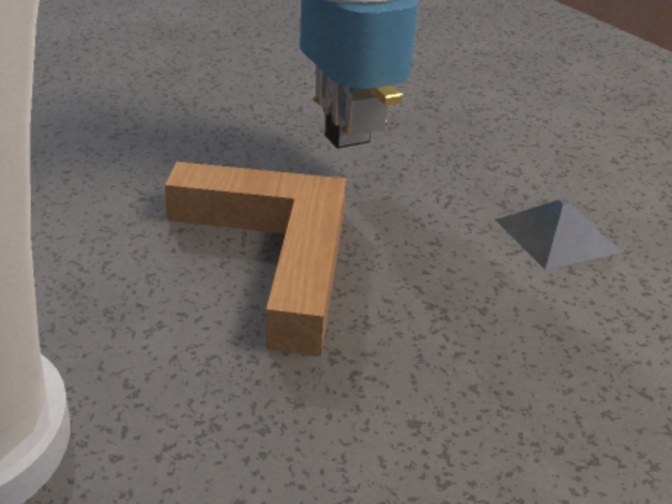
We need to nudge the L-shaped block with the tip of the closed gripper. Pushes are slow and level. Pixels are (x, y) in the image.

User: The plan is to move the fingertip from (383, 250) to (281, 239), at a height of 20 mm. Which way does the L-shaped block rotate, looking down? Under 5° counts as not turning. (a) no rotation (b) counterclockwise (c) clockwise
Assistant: c
